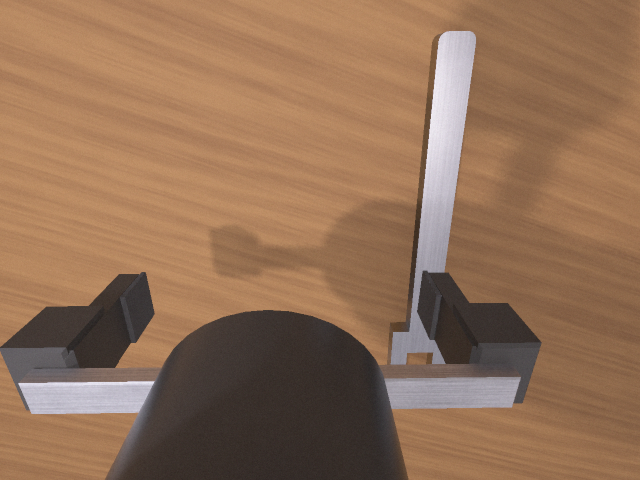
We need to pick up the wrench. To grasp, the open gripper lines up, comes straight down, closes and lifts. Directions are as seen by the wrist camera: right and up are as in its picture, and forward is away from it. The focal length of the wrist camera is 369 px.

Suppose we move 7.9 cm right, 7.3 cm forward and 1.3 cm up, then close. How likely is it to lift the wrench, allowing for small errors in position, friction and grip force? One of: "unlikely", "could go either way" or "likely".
likely

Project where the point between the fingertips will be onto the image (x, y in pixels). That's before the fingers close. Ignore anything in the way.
(431, 252)
